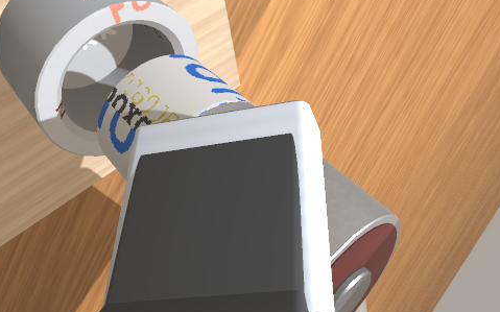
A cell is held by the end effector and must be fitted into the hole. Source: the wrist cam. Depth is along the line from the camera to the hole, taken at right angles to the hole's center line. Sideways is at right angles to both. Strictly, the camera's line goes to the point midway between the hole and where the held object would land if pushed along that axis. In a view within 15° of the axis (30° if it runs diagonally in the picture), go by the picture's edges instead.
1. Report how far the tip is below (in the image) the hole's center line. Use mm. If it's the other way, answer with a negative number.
-0.4

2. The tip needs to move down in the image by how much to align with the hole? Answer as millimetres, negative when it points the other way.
+0.4
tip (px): (157, 111)
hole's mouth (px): (126, 83)
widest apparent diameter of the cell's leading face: 132 px
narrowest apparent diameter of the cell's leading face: 89 px
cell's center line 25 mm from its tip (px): (234, 185)
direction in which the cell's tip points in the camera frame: [-0.66, -0.45, 0.60]
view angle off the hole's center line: 42.1°
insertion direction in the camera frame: [-0.66, -0.46, 0.60]
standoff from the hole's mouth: 12.3 mm
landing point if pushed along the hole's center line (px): (127, 82)
